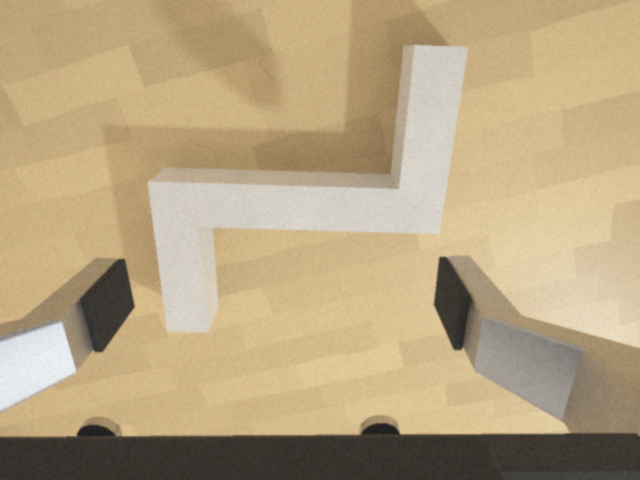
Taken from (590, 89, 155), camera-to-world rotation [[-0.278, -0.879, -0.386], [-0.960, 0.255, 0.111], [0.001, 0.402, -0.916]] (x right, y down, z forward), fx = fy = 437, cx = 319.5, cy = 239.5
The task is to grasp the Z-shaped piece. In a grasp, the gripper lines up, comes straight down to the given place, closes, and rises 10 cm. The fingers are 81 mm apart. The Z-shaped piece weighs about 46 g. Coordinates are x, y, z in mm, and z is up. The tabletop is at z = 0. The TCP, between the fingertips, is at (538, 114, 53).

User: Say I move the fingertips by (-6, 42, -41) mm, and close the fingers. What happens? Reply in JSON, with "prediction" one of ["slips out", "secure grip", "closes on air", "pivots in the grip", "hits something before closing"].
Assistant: {"prediction": "secure grip"}

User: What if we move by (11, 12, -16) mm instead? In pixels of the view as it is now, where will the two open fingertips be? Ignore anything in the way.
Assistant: (99, 234) and (375, 232)

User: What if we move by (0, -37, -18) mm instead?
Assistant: (269, 222) and (545, 220)

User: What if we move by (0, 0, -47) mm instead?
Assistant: (182, 219) and (404, 217)

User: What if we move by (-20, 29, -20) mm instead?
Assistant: (101, 324) and (345, 323)
